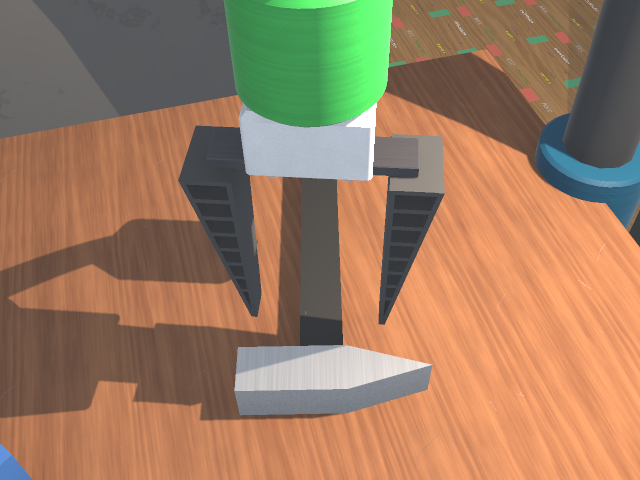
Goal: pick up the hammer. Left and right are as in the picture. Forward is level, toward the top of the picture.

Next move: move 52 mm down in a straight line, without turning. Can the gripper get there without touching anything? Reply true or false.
false
